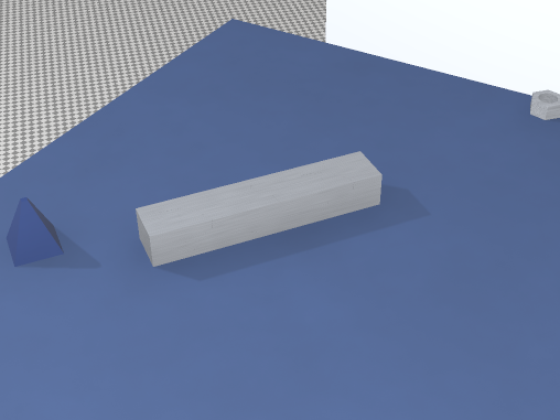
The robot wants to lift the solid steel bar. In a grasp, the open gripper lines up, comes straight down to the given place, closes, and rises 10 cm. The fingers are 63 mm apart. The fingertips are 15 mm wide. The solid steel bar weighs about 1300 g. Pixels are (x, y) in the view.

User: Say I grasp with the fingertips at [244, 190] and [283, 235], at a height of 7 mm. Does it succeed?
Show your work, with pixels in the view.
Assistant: Way in: clear.
The fingers overlap it by 21 mm from their tips.
Width at the pads: 34 mm
Once gripped, the pads press on it about 5° from head-on.
Weight: about 1300 g
Center of mass: [261, 206], 2 mm horizontally from the middle of where it's gripped
The pads can hold that.
Answer: Yes.
